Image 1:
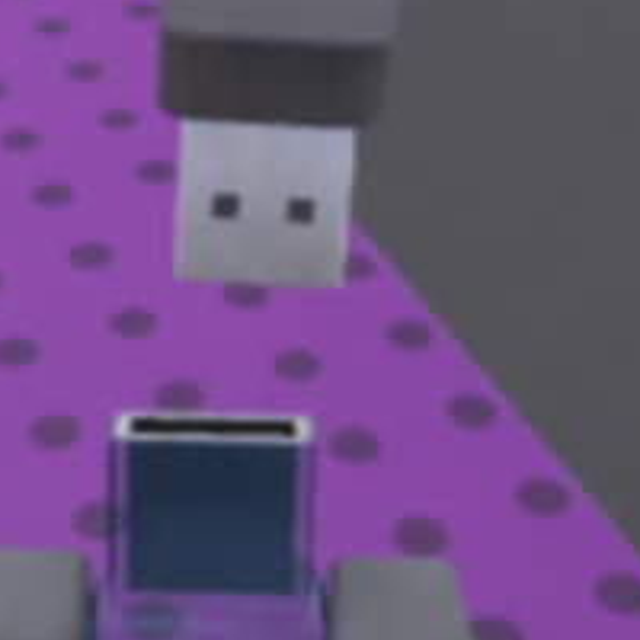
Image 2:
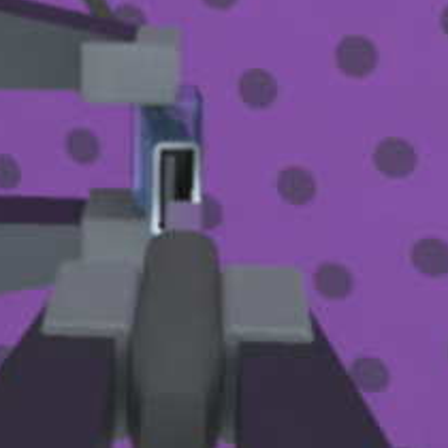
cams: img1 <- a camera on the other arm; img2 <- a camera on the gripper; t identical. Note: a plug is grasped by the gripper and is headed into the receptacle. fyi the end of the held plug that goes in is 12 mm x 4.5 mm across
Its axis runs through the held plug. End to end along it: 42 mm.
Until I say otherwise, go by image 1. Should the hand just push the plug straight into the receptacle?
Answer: Not yet. Tilt the plug's back end 2° left and 7° away from the camera, pivoting on its tip. Move the plug 0.31 cm left. Then guide it straight in.

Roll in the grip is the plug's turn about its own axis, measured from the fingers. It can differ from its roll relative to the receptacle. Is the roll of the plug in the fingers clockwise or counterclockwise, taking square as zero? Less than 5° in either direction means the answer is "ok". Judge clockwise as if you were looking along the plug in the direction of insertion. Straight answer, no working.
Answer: ok

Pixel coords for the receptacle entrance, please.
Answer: (212, 427)

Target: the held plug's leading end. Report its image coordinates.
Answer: (257, 276)

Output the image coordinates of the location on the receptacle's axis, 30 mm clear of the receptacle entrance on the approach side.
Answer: (220, 15)

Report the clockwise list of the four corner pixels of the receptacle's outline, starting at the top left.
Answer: (131, 416), (295, 420), (298, 438), (126, 434)

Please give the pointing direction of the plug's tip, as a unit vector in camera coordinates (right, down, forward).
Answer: [-0.06, 0.95, 0.31]

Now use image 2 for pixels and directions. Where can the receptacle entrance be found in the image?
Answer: (176, 189)

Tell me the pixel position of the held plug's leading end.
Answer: (183, 242)

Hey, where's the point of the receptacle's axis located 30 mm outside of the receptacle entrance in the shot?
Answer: (200, 284)

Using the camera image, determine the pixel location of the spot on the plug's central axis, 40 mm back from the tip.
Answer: (173, 427)

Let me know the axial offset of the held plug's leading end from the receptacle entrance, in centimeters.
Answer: 1.14 cm

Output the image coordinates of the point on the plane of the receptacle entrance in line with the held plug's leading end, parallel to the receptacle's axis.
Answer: (175, 209)

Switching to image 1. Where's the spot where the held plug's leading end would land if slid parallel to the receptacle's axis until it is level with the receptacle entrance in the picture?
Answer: (254, 428)
